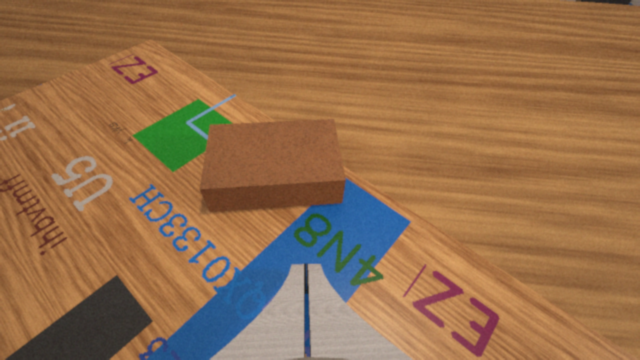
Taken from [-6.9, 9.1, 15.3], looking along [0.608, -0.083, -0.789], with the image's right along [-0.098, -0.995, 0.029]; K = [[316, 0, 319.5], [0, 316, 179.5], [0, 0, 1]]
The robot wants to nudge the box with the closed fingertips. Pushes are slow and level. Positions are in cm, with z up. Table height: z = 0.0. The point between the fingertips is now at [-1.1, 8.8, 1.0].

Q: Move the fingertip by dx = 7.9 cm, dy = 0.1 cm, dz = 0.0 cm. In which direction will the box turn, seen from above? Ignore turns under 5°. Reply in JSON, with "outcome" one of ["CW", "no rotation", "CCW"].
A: {"outcome": "CCW"}

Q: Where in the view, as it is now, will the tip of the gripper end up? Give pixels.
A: [295, 146]

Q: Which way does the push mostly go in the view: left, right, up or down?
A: up
